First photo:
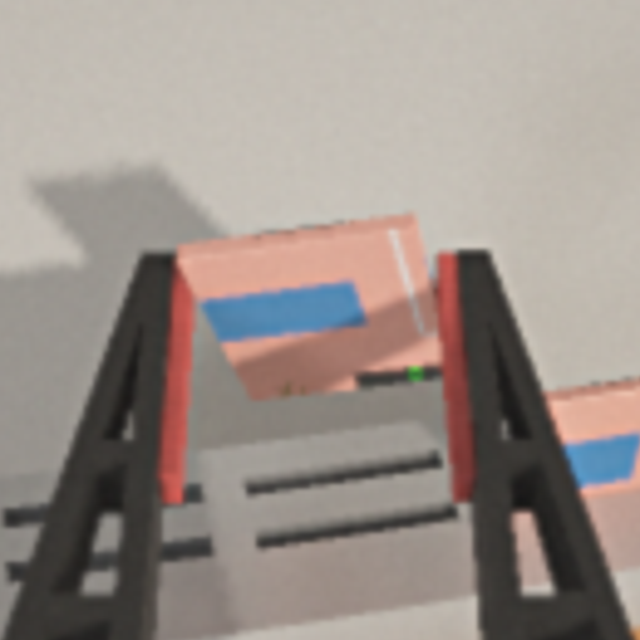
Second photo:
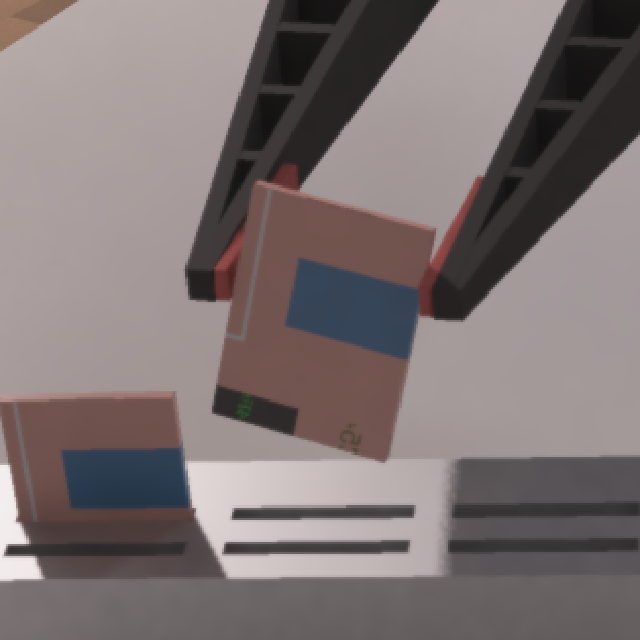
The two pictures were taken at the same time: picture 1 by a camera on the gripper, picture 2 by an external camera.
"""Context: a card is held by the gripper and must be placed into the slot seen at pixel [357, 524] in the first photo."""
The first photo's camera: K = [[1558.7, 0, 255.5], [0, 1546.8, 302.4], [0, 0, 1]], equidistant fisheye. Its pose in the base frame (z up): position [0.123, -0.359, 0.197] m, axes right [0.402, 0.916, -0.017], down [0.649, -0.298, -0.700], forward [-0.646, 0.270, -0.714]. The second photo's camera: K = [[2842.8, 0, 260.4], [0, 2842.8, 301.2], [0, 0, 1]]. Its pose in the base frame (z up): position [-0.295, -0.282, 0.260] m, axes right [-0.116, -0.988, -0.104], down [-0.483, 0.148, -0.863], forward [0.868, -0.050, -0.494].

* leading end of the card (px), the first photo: (352, 382)
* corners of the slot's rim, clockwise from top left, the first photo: (253, 529), (454, 500), (460, 519), (257, 549)
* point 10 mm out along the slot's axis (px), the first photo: (360, 474)
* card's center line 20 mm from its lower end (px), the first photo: (318, 296)
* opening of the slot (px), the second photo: (322, 512)
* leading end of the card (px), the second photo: (299, 435)
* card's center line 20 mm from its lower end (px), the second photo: (327, 293)
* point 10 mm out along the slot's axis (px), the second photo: (315, 450)
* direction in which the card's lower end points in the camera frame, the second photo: [-0.17, 0.92, 0.34]
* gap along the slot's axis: 0.0175 m
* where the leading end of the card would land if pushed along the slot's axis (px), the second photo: (312, 545)
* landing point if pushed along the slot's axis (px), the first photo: (348, 474)

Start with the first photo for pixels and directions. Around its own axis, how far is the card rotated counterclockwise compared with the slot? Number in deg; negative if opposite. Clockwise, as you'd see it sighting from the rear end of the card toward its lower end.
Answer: -11

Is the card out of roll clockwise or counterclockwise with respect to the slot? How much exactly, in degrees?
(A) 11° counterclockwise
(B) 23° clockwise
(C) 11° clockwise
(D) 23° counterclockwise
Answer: C

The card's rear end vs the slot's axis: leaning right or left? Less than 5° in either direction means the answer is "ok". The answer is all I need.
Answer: left

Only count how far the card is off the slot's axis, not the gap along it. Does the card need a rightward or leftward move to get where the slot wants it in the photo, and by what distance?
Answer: Rightward, 1.4 mm

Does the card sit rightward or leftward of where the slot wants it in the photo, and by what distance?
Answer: Leftward, 1.4 mm

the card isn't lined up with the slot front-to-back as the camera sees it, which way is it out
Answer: back, away from the camera

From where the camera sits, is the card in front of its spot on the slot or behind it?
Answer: behind

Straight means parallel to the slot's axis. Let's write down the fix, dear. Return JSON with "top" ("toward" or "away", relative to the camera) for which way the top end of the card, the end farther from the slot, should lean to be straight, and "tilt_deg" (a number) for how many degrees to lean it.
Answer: {"top": "away", "tilt_deg": 15}

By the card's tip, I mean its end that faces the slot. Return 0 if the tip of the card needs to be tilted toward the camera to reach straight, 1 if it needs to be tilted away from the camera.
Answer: 0

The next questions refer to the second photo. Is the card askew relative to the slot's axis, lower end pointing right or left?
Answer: left

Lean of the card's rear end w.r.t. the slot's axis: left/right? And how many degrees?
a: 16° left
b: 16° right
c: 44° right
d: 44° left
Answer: b
